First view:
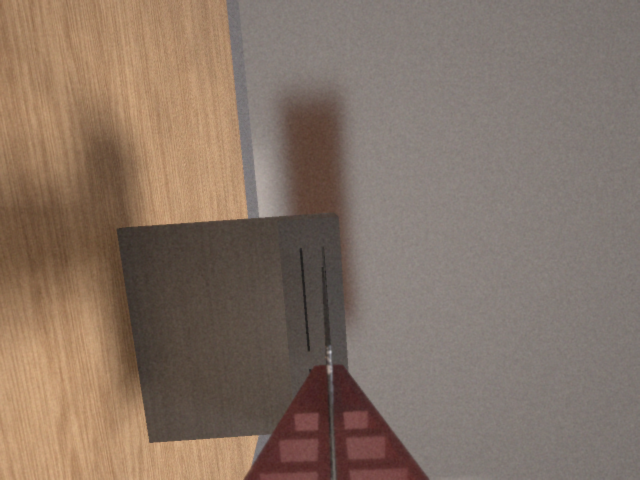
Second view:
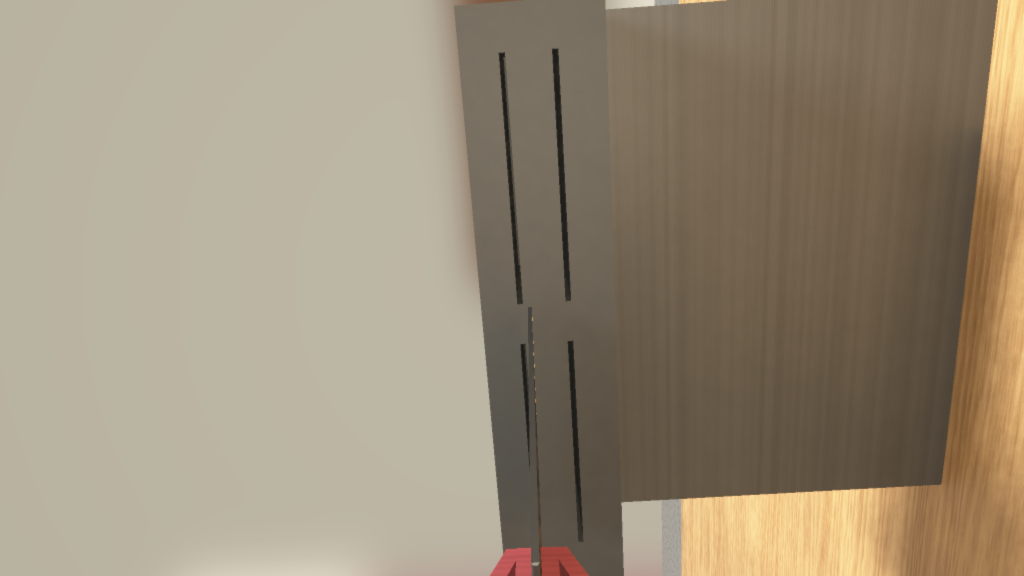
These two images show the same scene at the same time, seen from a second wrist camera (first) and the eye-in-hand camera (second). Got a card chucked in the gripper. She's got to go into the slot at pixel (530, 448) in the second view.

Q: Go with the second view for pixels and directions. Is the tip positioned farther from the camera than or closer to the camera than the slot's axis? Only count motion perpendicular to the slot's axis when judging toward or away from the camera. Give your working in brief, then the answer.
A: The second view: tip at (534, 415), slot at (530, 448)
The first view: tip at (324, 319), slot at (326, 299)
Let g be the gap along the axis, d the offset away from the second view's camera, and s the offset to the right in the second view
s ≈ 1.1 mm
In the second view it looks -7.7 mm out along the axis: 0.5 g + 0.87 d - 0.01 s = -7.7
In the first view it looks 9.6 mm out along the axis: 0.31 g - 0.95 d - 0.06 s = 9.6
Solving: g = 1.5 mm, d = -9.7 mm
So: closer
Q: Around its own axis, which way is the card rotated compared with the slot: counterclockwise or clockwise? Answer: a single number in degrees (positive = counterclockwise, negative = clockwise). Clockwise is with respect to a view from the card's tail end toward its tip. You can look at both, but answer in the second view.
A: -1
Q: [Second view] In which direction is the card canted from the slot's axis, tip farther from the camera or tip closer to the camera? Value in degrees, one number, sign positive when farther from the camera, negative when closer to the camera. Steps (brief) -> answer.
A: If it were straight, the card would be seen about 27° from end-on
It's seen about 27° from end-on
Its tail end leans 27 - 27 = 0°
So: 0
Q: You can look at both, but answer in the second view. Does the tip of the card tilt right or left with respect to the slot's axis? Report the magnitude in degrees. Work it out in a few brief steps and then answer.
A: Tip at (534, 415)
50 mm back along its center line: (538, 555)
If it were straight, that would be at (538, 555)
The difference has a component of 0.0 px right
At about 6.0 px/mm, that's 0.0 / 6.0 = 0.0 mm
Its tail end leans asin(0.0 / 50) = 0° that way
So: 0°
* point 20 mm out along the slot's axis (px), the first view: (327, 313)
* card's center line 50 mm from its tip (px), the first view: (328, 371)
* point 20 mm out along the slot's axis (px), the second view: (531, 496)
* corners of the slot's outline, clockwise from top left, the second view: (520, 348), (526, 347), (540, 540), (534, 540)
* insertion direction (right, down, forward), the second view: [0.01, -0.28, 0.96]
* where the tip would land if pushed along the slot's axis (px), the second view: (534, 412)
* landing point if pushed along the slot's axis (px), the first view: (324, 317)
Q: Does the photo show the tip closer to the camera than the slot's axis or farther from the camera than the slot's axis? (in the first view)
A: farther
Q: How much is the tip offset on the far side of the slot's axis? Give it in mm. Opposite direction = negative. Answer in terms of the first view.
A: 9.7
